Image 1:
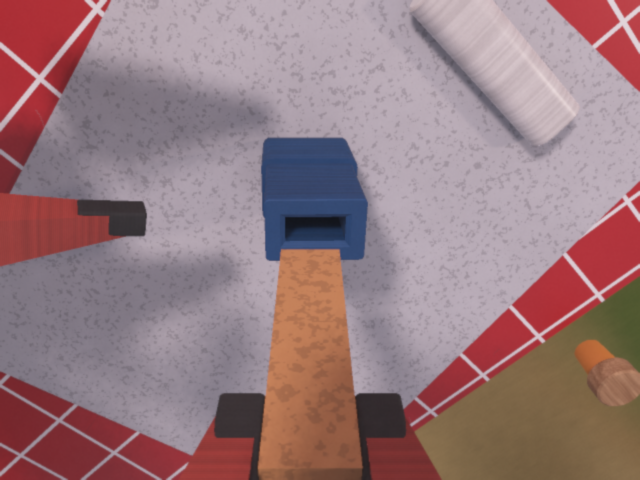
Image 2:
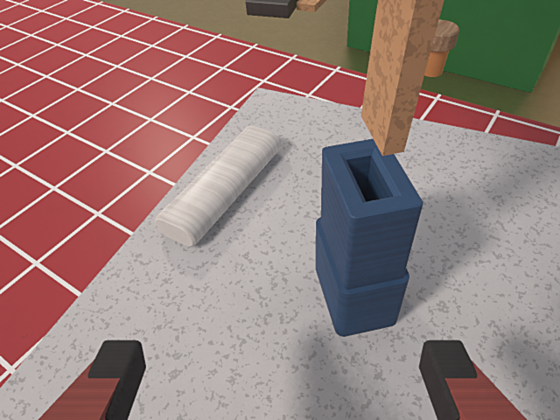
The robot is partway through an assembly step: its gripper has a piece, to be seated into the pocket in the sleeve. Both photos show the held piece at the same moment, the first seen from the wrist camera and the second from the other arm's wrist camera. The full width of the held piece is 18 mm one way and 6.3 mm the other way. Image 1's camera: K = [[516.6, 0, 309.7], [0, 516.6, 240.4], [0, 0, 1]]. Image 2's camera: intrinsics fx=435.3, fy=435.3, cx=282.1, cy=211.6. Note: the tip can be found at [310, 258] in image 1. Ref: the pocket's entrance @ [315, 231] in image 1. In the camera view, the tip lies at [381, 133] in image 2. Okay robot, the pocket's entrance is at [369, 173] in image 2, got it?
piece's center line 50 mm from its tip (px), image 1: [310, 368]
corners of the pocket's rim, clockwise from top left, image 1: [285, 219], [346, 218], [345, 242], [285, 243]
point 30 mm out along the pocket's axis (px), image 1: [322, 275]
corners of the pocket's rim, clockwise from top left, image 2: [346, 155], [371, 151], [394, 192], [366, 198]
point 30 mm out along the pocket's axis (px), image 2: [379, 91]
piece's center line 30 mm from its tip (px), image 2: [401, 34]
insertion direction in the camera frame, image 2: [0.05, 0.68, 0.73]
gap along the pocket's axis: 17.9 mm
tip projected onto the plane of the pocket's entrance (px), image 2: [375, 179]
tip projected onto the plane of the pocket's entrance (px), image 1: [307, 233]
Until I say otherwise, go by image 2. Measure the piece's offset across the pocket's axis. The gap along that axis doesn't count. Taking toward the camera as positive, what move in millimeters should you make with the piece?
-2.3 mm
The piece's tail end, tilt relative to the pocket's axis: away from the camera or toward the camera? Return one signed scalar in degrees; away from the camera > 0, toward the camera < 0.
-3
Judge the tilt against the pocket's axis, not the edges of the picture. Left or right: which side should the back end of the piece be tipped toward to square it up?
Left
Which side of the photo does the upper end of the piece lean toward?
The right.
